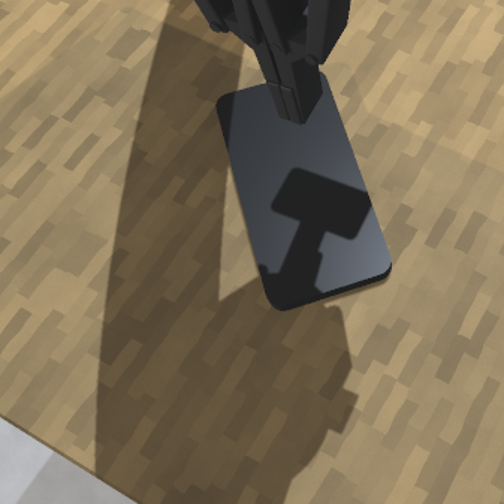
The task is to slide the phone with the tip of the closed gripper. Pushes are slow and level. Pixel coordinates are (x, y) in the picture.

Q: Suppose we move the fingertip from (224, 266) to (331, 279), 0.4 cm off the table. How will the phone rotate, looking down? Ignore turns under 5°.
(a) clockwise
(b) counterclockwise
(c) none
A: b
